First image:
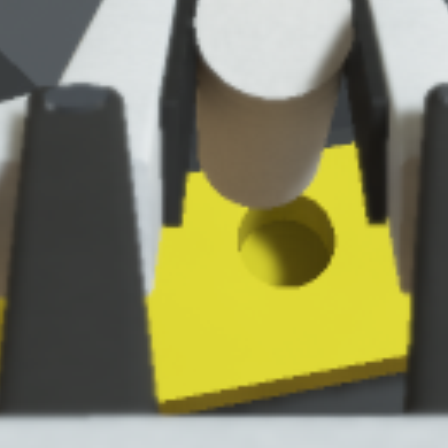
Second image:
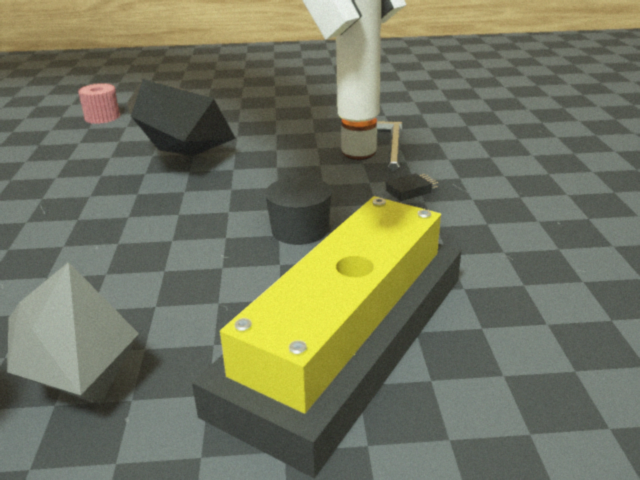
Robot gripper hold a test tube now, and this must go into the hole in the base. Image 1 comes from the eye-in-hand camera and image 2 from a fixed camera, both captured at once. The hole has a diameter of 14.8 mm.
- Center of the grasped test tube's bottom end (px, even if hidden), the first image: (259, 150)
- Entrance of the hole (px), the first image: (286, 239)
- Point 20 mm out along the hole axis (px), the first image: (289, 208)
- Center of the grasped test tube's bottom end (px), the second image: (358, 114)
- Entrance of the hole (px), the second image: (354, 266)
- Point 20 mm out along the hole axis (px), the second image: (355, 221)
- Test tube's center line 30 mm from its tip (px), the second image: (358, 23)
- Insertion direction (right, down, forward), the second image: [0.02, 0.85, 0.53]
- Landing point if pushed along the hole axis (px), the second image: (356, 259)
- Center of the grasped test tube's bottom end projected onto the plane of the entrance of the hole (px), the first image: (258, 256)
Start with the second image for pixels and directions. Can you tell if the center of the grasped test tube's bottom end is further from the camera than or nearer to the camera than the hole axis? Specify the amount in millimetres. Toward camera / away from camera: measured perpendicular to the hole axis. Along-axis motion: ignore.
Further, 4.9 mm
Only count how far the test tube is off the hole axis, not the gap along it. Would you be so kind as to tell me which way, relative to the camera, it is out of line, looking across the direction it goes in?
Away from the camera
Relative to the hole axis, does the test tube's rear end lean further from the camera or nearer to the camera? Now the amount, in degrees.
Nearer, 1°
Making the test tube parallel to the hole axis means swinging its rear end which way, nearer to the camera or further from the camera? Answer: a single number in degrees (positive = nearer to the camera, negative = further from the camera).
-1
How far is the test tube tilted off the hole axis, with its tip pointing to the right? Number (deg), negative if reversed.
1
